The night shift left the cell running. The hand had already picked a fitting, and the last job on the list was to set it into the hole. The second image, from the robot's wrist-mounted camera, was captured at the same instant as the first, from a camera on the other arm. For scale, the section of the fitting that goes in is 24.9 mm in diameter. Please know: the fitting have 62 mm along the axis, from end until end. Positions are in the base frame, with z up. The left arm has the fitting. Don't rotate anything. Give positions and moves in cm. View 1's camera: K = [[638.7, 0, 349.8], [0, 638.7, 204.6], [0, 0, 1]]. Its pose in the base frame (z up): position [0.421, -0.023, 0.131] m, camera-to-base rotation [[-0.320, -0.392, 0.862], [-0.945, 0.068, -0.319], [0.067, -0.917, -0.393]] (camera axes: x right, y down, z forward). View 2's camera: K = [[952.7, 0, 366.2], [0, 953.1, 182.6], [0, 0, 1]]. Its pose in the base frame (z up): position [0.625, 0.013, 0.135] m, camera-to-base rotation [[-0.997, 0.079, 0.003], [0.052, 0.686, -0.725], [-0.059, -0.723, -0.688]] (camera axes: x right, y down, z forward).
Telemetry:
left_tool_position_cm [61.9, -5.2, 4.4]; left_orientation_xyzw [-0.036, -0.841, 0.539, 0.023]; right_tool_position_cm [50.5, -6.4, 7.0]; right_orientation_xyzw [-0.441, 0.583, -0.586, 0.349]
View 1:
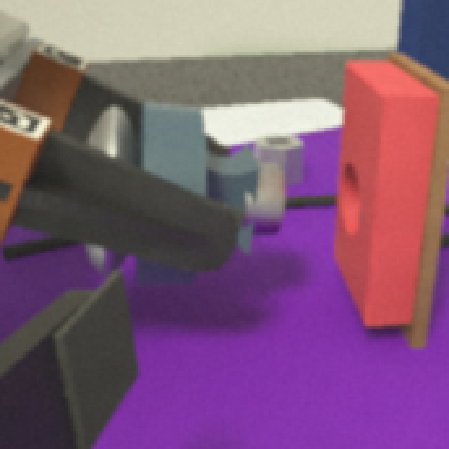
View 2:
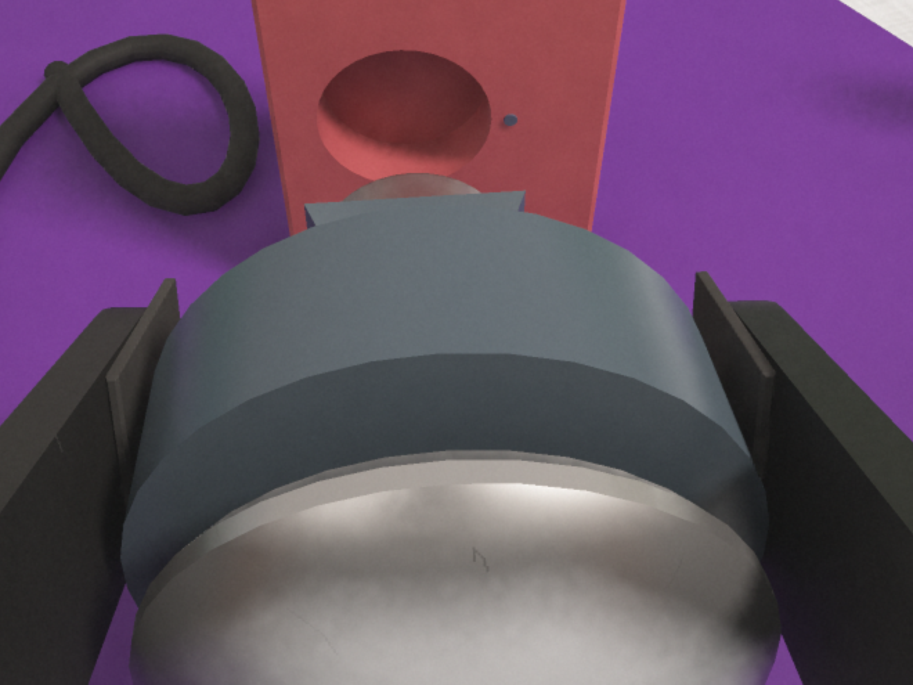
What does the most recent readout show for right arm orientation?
[-0.441, 0.583, -0.586, 0.349]
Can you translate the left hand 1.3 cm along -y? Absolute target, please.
[61.9, -6.5, 4.4]
